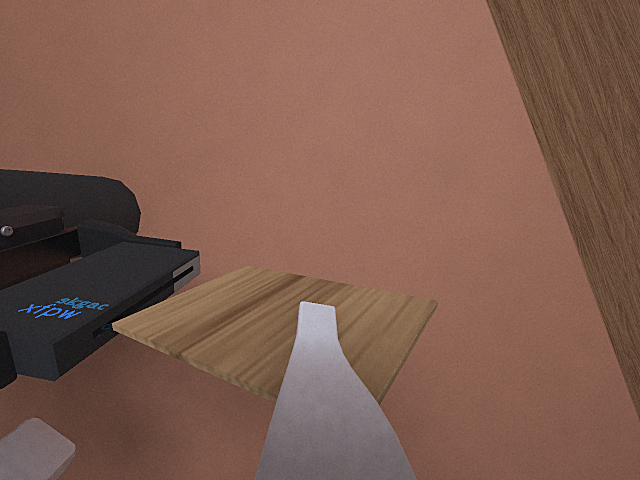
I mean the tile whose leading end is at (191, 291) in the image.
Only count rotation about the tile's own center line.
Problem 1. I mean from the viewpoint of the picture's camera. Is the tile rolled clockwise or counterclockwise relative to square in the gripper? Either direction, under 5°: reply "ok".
ok
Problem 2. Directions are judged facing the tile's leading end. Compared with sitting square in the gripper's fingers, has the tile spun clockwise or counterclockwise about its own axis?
clockwise
